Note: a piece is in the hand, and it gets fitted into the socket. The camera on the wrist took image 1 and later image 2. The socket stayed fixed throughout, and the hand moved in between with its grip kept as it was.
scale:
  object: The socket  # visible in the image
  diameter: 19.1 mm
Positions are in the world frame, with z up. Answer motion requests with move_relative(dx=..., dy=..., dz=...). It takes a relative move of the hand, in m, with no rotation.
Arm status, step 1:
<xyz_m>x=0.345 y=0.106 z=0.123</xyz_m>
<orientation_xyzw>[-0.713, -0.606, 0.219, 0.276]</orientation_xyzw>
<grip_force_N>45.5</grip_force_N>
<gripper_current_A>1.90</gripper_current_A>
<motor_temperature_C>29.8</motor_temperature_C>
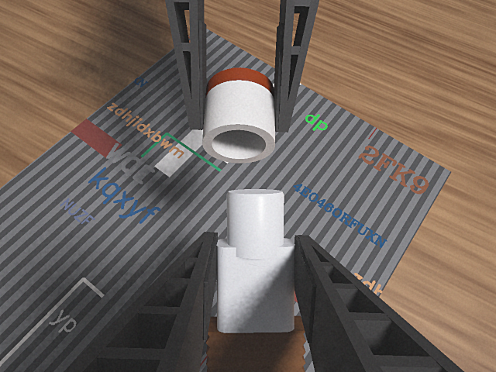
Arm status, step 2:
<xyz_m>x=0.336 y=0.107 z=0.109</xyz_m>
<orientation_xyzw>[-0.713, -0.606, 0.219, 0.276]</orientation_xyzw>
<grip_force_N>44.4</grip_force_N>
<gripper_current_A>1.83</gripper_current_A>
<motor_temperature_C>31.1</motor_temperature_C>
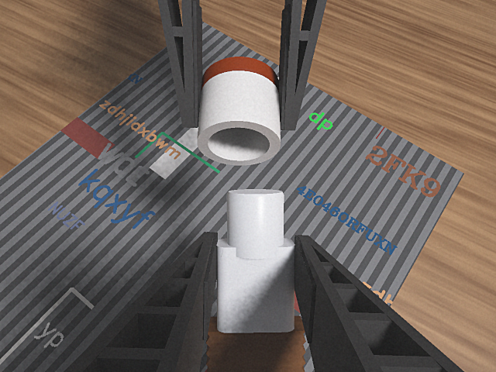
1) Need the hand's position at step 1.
x=0.345 y=0.106 z=0.123

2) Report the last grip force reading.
44.4 N
